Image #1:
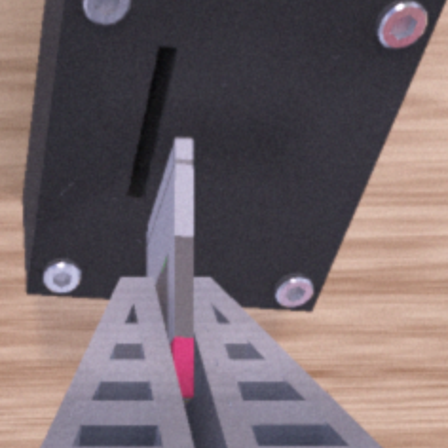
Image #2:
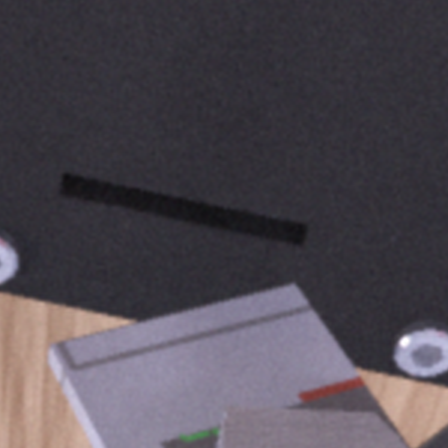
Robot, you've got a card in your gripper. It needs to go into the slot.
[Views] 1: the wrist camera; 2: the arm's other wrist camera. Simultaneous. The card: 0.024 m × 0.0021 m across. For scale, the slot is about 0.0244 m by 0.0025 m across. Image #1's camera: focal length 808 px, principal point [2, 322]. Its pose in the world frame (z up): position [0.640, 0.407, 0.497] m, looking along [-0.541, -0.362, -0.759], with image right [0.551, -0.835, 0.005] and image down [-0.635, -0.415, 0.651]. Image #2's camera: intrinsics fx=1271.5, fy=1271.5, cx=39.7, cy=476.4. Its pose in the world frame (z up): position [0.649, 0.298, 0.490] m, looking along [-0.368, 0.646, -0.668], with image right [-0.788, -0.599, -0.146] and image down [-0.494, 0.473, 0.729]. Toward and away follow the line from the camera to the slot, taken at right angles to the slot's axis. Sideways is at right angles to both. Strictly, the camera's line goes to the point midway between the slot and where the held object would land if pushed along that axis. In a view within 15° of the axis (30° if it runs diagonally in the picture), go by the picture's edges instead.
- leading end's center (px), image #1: [168, 185]
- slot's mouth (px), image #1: [150, 127]
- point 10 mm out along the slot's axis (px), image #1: [161, 161]
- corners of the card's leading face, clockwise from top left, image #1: [175, 136], [193, 137], [162, 225], [147, 224]
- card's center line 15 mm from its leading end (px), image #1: [167, 290]
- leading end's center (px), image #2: [172, 319]
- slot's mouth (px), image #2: [184, 211]
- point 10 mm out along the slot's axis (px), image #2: [176, 275]
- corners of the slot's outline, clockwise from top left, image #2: [63, 174], [310, 227], [302, 247], [59, 195]
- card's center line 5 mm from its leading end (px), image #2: [197, 359]
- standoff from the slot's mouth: 16.3 mm
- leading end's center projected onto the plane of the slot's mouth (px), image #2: [185, 211]
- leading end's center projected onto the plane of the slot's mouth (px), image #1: [150, 128]
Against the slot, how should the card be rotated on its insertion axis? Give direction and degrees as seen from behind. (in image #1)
Clockwise 5°
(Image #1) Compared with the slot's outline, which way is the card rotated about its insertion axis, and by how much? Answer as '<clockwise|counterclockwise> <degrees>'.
counterclockwise 5
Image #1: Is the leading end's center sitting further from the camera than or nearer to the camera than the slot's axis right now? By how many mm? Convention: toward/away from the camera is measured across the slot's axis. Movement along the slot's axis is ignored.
0.1 mm further
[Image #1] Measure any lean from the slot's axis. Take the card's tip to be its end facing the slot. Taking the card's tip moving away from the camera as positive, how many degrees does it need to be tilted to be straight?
27°
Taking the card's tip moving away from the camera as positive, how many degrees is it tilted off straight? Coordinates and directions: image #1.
-27°
